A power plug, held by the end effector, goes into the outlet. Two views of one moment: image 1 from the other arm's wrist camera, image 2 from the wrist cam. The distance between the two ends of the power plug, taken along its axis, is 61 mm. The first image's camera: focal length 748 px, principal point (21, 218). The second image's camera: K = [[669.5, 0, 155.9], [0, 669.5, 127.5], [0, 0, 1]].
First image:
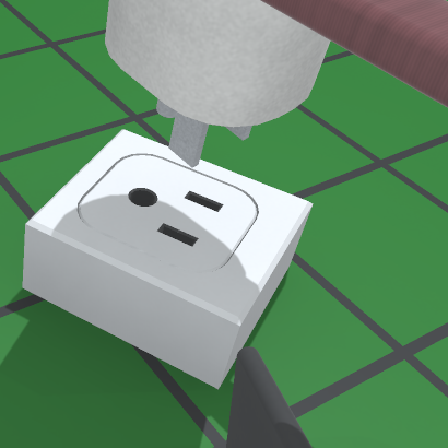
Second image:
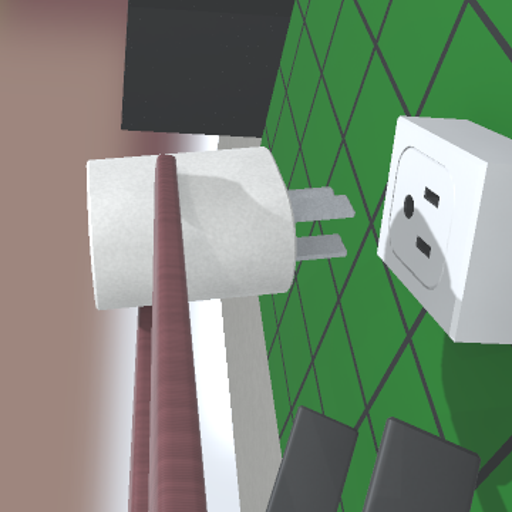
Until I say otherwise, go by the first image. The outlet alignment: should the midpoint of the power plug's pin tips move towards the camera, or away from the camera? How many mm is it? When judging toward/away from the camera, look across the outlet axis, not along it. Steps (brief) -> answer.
The first image: tip at (189, 128), outlet at (168, 207)
The second image: tip at (339, 211), outlet at (418, 214)
Let g be the gap along the axis, d the offset away from the first image's camera, and s the offset to the right in the first image
s ≈ 0.8 mm
In the first image it looks 15.4 mm out along the axis: 0.77 g + 0.64 d = 15.4
In the second image it looks 0.2 mm across the axis (down is positive): -1.0 d + 0.03 s = 0.2
Solving: g = 20.1 mm, d = -0.2 mm
=> 0.2 mm away
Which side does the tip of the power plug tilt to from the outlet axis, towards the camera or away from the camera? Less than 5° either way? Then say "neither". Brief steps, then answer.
If it were straight, the power plug would be seen about 57° from end-on
It's seen about 49° from end-on
Its back end leans 57 - 49 = 8° towards the camera, so its tip points away from the camera
=> Away
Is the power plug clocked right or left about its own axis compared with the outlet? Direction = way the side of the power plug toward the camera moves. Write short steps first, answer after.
Across its tip, its midline runs from (160, 105) to (220, 153)
Matched to the outlet, that would run from (150, 112) to (229, 145)
So it's rolled about 21° left
=> Left
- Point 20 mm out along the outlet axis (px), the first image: (185, 128)
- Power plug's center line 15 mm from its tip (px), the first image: (204, 64)
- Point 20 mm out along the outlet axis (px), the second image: (339, 210)
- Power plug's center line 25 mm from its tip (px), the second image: (239, 220)
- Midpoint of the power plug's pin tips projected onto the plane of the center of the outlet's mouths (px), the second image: (419, 215)
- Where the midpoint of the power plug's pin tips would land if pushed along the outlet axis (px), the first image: (171, 209)
